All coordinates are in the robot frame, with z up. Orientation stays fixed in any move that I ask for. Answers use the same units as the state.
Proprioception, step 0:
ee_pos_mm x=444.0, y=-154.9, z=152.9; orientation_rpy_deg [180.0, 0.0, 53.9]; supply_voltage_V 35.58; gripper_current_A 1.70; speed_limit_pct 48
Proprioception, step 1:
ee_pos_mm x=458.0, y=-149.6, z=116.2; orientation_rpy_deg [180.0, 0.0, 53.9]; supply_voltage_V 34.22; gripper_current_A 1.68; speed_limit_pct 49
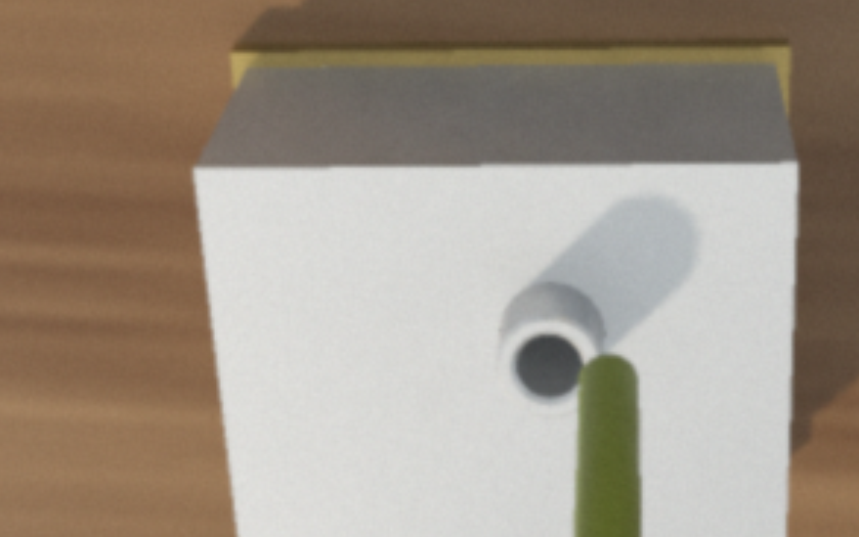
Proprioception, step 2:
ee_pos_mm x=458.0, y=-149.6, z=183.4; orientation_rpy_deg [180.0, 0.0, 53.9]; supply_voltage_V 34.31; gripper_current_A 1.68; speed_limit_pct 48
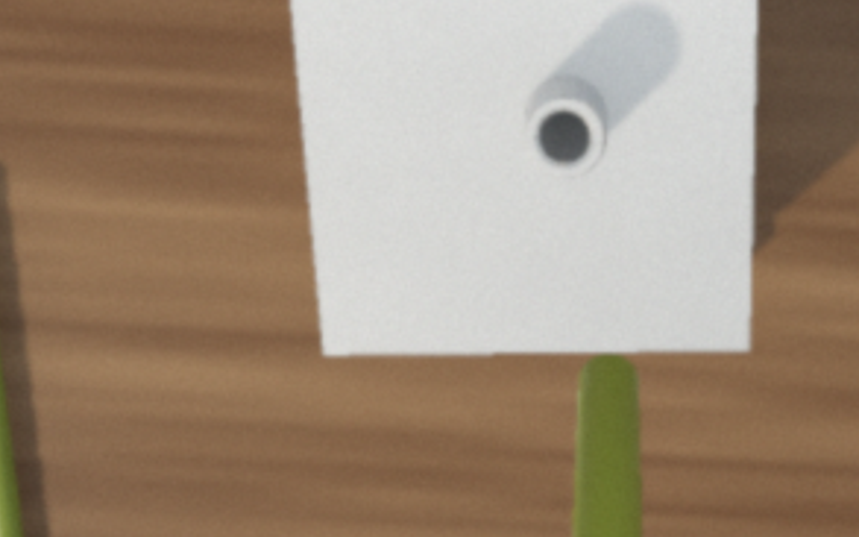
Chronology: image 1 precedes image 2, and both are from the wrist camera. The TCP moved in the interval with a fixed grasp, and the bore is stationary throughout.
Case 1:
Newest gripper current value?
1.68 A
